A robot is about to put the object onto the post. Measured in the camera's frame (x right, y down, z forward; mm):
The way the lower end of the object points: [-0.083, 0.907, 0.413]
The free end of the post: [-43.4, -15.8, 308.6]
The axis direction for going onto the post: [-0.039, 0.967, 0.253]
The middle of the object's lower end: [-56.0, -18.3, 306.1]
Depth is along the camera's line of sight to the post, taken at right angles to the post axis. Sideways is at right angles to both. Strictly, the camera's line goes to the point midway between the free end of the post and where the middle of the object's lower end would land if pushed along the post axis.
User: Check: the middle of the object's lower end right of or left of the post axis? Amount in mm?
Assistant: left, 12.8 mm
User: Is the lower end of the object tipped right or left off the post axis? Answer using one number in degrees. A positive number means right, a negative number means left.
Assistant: -1.0
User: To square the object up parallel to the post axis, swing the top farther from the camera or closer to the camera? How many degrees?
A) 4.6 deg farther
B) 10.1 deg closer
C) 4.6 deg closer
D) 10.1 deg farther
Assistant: D
